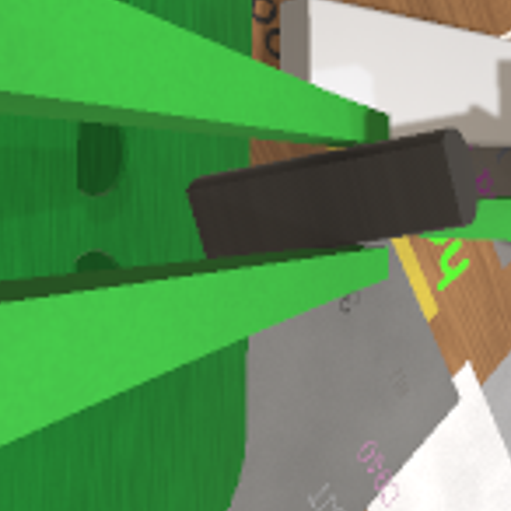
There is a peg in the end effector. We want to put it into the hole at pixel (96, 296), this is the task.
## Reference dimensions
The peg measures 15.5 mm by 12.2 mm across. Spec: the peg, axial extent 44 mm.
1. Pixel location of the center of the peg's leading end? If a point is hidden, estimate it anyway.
(213, 220)
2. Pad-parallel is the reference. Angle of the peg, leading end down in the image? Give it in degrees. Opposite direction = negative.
9
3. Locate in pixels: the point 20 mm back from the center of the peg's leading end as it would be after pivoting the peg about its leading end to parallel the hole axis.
(325, 221)
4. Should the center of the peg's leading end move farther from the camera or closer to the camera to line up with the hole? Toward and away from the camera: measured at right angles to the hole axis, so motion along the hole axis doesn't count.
farther
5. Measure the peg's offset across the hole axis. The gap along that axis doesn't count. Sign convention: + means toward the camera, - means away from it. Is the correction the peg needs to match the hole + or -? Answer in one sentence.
The correction is -.
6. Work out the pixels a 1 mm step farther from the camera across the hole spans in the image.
4.2
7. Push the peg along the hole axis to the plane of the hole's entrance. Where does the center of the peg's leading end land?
(93, 220)
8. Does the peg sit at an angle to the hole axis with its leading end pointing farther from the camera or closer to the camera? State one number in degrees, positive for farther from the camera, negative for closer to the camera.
4
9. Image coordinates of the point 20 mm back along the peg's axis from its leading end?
(321, 201)
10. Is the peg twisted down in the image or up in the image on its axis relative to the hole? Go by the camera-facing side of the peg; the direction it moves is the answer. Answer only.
down
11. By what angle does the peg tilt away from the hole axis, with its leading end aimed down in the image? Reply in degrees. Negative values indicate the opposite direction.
9
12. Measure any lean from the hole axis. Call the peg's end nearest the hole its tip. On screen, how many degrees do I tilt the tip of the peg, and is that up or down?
9°, up
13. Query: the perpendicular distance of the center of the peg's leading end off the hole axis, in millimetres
13.2
